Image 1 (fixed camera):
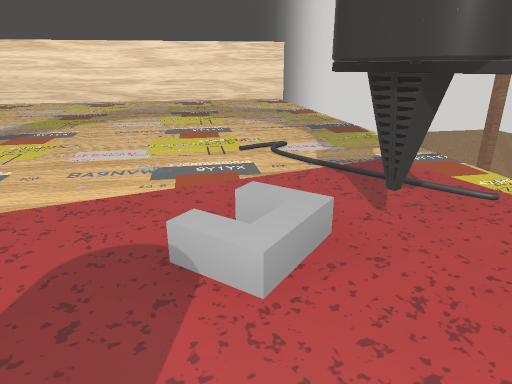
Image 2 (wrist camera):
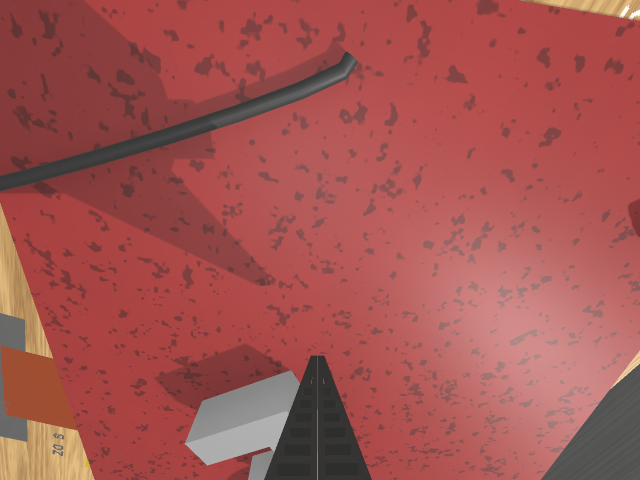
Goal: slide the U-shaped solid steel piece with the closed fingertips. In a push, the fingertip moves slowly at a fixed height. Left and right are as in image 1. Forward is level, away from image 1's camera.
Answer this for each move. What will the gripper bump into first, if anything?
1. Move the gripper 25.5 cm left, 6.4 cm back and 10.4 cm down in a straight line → The U-shaped solid steel piece
